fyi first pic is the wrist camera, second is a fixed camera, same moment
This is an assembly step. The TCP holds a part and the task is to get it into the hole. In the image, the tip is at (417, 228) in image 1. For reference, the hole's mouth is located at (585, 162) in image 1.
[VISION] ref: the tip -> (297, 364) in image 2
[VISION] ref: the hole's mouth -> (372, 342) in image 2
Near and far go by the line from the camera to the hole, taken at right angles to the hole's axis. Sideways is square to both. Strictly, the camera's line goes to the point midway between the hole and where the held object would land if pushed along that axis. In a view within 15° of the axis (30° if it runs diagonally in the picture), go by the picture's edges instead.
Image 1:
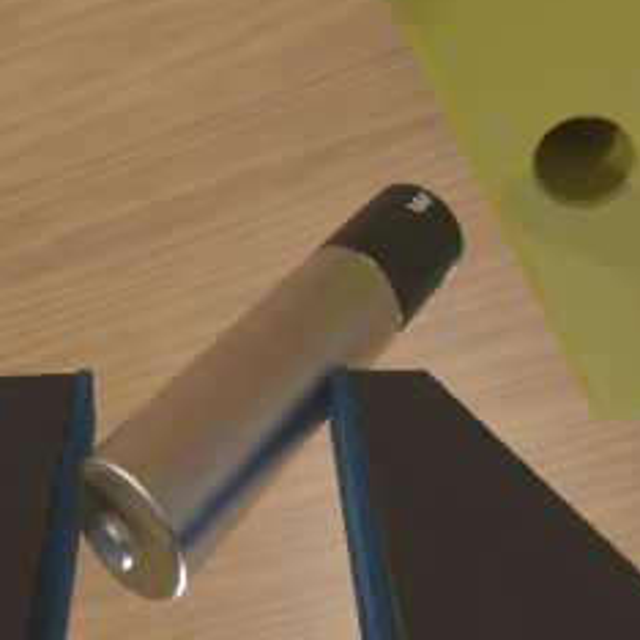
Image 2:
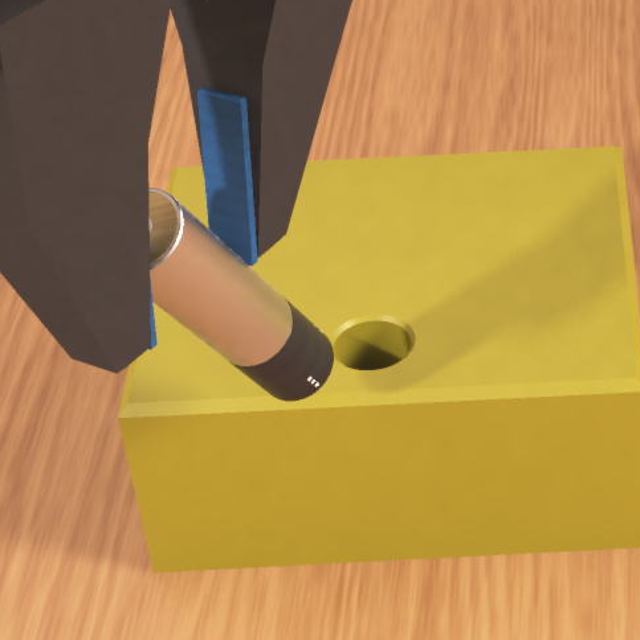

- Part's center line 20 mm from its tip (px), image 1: (313, 336)
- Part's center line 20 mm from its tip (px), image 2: (231, 308)
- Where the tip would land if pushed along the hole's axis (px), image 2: (308, 432)
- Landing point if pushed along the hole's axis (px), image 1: (407, 165)
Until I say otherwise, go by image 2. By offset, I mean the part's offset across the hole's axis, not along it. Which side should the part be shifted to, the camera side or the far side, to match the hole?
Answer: The far side, 16.9 mm.
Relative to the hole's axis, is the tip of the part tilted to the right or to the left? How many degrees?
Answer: 19.2 deg right
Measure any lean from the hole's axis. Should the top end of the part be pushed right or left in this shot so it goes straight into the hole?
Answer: Right.
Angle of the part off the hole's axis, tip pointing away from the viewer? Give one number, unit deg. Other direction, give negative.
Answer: 25.6
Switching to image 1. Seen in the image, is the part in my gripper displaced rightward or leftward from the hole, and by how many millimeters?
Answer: Leftward, 19.0 mm
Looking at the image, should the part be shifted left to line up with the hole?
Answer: No
